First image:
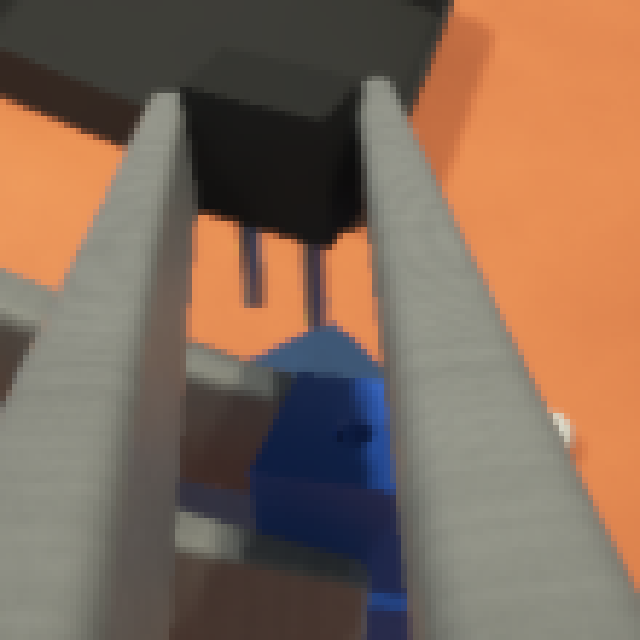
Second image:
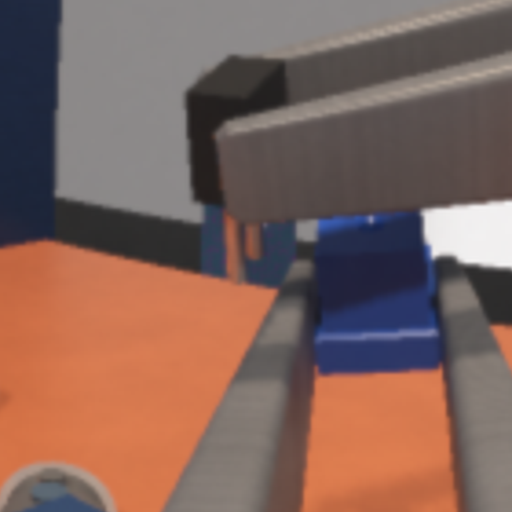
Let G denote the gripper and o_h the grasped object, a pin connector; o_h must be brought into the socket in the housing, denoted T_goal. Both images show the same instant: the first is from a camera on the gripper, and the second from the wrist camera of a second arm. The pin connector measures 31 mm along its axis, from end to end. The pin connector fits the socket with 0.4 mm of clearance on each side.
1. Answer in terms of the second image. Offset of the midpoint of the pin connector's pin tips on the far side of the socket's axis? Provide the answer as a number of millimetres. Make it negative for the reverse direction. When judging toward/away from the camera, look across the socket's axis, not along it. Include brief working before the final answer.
The second image: leading end at x=247, y=266, socket at x=370, y=212
The first image: leading end at x=285, y=310, socket at x=394, y=434
Let g be the gap along the axis, d the offset away from the second image's camera, and s the offset to the right in the second image
s ≈ -20.6 mm
In the second image it looks -7.1 mm out along the axis: 0.87 g + 0.49 d + 0.04 s = -7.1
In the first image it looks -11.4 mm across the axis (right is positive): 0.99 d - 0.15 s = -11.4
Solving: g = 1.0 mm, d = -14.6 mm
Answer: -14.6
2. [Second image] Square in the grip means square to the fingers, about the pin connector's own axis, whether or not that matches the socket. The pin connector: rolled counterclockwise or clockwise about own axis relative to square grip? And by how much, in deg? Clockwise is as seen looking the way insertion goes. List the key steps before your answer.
Across its leading end, its midline runs from x=238, y=265 to x=256, y=267
Square in the fingers, that would run from x=237, y=267 to x=257, y=265
So it's rolled about 29° clockwise
Answer: clockwise, 29°
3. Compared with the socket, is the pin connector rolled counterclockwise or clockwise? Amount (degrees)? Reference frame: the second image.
clockwise, 12°
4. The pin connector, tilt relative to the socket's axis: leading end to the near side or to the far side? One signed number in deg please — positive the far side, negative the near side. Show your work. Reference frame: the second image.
If it were straight, the pin connector would be seen about 58° from end-on
It's seen about 60° from end-on
Its tail end leans 60 - 58 = 2° to the far side, so its leading end points to the near side
Answer: -2
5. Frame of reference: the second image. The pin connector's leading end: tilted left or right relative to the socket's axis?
left
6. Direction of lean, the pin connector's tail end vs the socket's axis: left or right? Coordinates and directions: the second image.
right
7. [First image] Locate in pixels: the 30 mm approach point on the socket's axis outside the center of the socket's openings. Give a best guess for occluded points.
x=378, y=186
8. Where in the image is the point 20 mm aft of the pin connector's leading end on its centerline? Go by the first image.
x=276, y=168
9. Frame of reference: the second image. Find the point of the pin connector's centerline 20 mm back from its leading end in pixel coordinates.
x=240, y=146
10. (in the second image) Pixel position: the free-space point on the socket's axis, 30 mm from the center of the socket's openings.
x=357, y=44
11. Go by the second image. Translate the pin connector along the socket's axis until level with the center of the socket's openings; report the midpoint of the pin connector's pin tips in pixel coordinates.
x=248, y=272
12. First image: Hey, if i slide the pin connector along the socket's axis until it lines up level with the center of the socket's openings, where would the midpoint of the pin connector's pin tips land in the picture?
x=286, y=317
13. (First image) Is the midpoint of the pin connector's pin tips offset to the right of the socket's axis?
no
